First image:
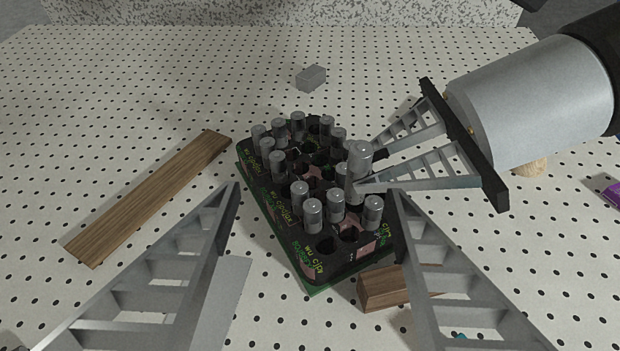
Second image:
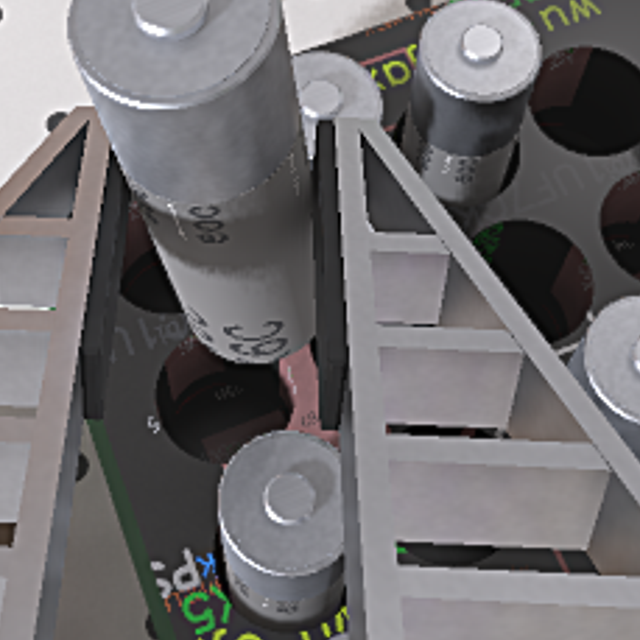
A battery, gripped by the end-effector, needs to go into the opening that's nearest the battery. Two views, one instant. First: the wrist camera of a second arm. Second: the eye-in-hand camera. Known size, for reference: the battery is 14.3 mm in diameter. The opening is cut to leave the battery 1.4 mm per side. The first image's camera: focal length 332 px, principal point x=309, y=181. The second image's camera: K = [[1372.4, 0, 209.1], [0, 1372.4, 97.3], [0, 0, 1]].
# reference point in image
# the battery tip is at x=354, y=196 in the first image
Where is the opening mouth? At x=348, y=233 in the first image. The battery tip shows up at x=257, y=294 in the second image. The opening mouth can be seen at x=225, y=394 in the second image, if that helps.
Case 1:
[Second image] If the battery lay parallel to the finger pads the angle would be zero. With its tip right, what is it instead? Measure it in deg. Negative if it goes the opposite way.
9
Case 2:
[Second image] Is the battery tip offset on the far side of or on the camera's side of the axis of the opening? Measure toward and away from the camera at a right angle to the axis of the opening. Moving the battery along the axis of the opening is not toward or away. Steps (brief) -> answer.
The second image: tip at x=257, y=294, opening at x=225, y=394
The first image: tip at x=354, y=196, opening at x=348, y=233
Let g be the gap along the axis, d the offset away from the second image's camera, and s the offset to the right in the second image
s ≈ 4.2 mm
In the second image it looks 9.1 mm out along the axis: 0.3 g + 0.95 d - 0.04 s = 9.1
In the first image it looks 25.4 mm out along the axis: 0.55 g - 0.3 d + 0.78 s = 25.4
Solving: g = 38.9 mm, d = -2.5 mm
Answer: camera's side
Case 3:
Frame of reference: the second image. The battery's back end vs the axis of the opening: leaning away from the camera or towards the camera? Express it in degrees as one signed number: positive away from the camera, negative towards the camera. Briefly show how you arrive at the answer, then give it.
Tip at x=257, y=294
30 mm back along its center line: x=214, y=151
If it were straight, that would be at x=253, y=151
The difference has a component of 3.6 px away from the camera
At about 11.43 px/mm, that's 3.6 / 11.43 = 0.3 mm
Its back end leans asin(0.3 / 30) = 1° that way, so its tip points towards the camera
Answer: 1
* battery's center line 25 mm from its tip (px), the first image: x=357, y=174
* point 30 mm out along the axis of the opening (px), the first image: x=351, y=209
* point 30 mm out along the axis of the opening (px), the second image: x=216, y=305
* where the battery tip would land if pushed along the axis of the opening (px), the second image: x=260, y=412
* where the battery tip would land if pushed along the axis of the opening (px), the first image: x=350, y=228
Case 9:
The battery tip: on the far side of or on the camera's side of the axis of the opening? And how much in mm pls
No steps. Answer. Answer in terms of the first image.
4.8 mm to the far side
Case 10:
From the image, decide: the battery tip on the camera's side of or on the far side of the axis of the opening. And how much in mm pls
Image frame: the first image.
4.8 mm to the far side
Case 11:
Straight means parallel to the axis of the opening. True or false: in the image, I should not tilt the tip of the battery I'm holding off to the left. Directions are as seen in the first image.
True
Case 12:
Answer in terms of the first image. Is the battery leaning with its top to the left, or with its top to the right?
Top to the right
